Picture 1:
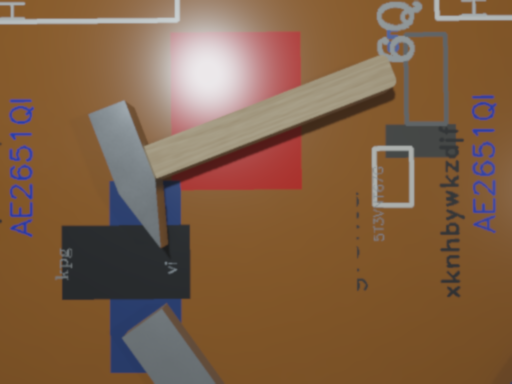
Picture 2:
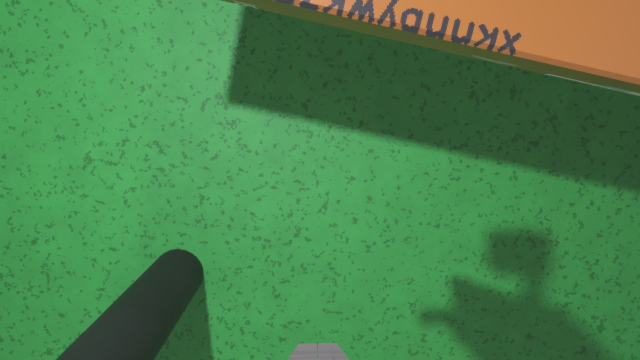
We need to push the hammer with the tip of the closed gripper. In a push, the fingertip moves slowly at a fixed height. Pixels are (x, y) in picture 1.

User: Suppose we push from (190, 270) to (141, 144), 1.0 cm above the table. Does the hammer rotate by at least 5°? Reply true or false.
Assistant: false
